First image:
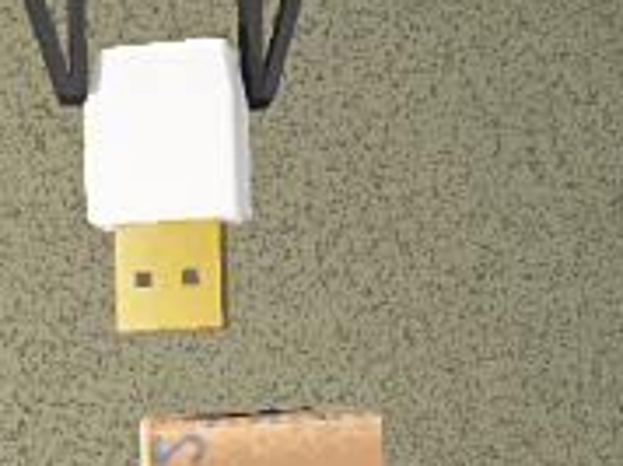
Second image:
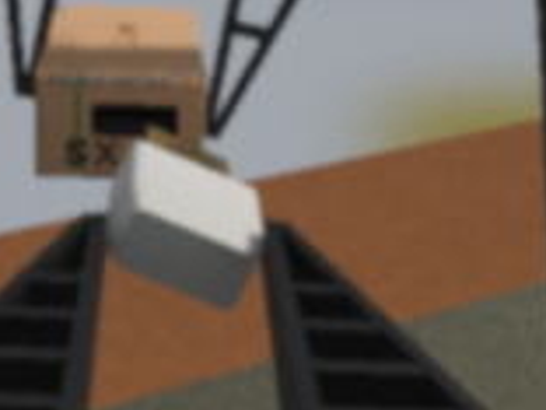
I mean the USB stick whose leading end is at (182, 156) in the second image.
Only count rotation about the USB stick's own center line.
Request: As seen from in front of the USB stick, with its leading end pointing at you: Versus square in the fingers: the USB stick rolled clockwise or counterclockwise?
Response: counterclockwise
